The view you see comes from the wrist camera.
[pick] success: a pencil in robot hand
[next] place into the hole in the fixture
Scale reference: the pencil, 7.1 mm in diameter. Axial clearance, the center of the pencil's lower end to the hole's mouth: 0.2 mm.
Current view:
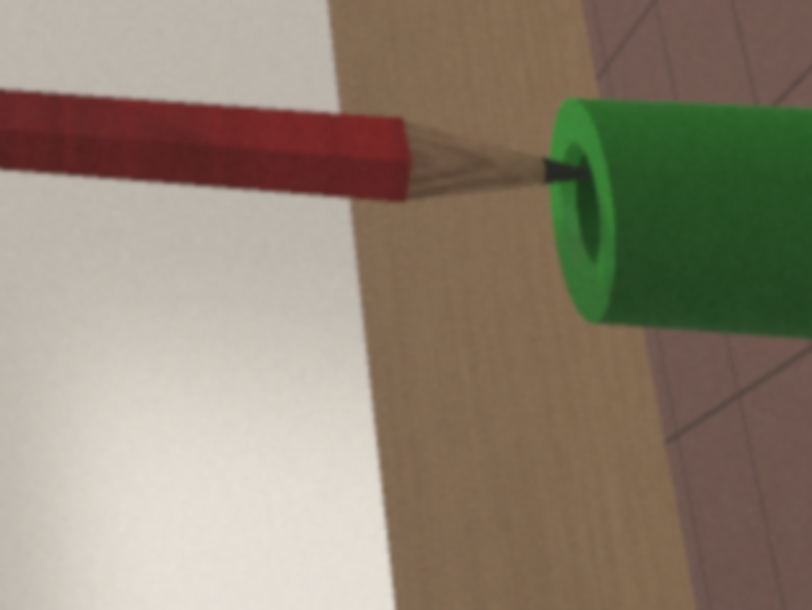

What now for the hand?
Swing the pencil's rear end 5.2° away from the camera, pivoting on its leading end. Move the pencil 2.6 mm down in the image and 3.5 mm away from the camera. Then guide it straight in.
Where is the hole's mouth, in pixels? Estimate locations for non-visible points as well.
[579, 208]
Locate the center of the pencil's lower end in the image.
[587, 174]
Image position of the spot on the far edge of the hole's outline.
[564, 207]
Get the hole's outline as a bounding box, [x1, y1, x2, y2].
[564, 153, 596, 265]
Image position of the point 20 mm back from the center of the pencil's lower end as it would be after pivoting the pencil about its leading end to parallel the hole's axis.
[292, 158]
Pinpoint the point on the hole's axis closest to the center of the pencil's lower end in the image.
[577, 208]
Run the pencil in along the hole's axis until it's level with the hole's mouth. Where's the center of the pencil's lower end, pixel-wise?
[590, 174]
